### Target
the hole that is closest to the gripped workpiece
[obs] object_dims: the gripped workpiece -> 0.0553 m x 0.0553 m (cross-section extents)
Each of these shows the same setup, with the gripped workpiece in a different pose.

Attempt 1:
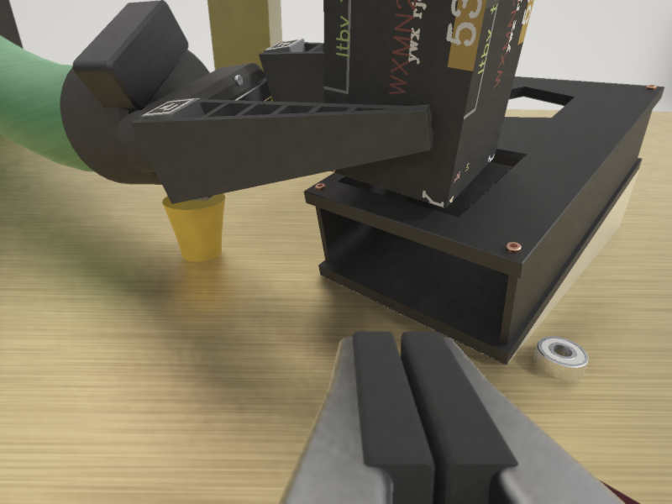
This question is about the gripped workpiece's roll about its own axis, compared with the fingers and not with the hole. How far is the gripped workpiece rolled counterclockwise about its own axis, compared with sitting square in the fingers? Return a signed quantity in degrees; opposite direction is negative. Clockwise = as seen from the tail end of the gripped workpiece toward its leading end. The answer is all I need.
-11
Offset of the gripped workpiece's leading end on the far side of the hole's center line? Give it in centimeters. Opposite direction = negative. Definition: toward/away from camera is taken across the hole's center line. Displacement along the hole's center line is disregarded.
-0.6
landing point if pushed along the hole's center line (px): [412, 174]

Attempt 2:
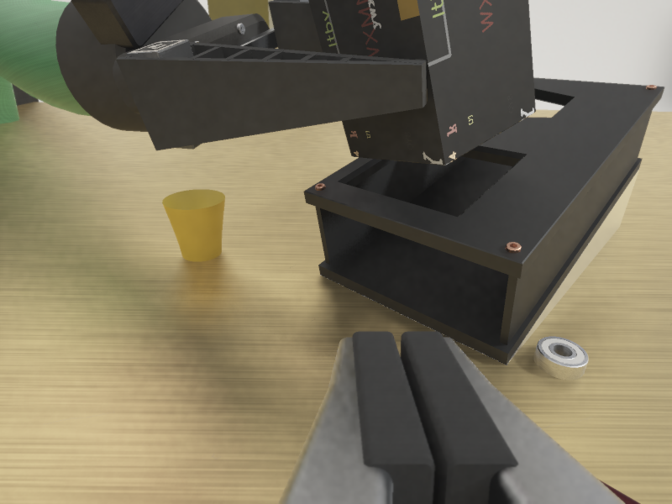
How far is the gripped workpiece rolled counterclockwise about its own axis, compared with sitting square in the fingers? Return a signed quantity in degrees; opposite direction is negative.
-25
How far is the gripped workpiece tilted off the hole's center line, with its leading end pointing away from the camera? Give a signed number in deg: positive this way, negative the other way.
-6
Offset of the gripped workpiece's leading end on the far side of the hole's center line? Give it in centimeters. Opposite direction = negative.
-0.1
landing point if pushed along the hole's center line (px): [438, 168]

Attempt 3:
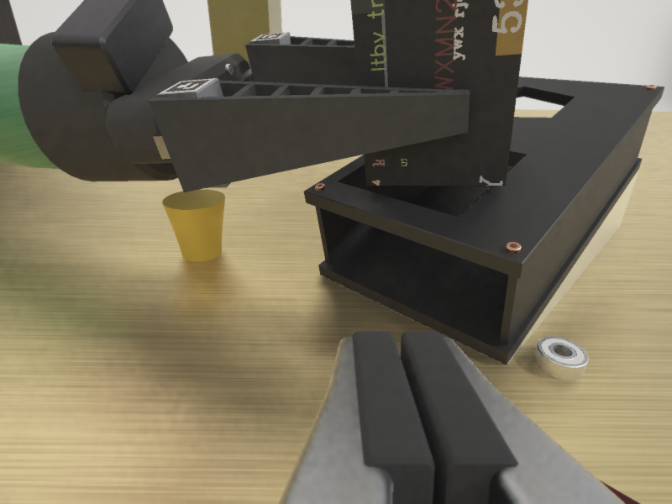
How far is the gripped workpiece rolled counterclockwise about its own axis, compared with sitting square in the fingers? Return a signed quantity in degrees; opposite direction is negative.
0
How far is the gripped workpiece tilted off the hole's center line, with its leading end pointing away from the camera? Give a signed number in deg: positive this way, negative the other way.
-1
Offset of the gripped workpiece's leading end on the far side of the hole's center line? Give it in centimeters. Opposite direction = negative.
0.4
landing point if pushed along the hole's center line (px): [436, 163]
